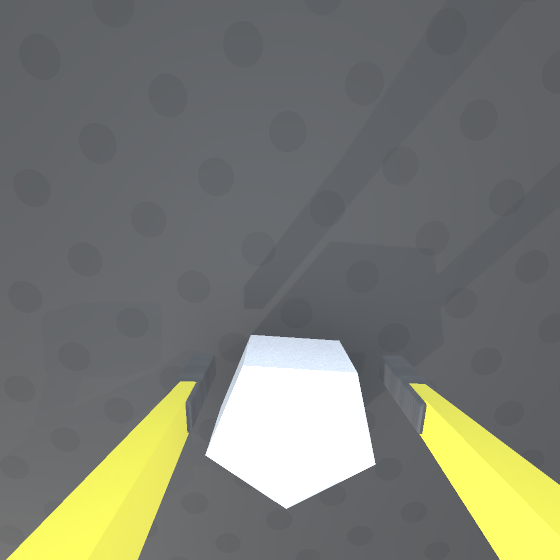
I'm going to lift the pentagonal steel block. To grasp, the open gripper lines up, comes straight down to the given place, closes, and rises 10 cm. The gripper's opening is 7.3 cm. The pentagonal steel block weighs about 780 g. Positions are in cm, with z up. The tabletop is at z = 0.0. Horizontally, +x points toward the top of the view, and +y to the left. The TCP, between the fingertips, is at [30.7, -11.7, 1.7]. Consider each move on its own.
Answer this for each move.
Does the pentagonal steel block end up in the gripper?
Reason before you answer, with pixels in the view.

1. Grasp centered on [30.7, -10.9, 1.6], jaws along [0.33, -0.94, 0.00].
Open fingertips: [204, 389] and [357, 339]
Their height above the table: 1.6 cm
Way in: clear.
The fingers overlap it by 1.3 cm from their tips.
They meet a corner or a slope.
That's too steep for friction to hold.
Answer: No.

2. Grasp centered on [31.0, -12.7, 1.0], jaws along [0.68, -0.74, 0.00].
Open fingertips: [263, 398] and [381, 301]
Their height above the table: 1.0 cm
Way in: a finger hits the pentagonal steel block at [266, 433].
Answer: No.
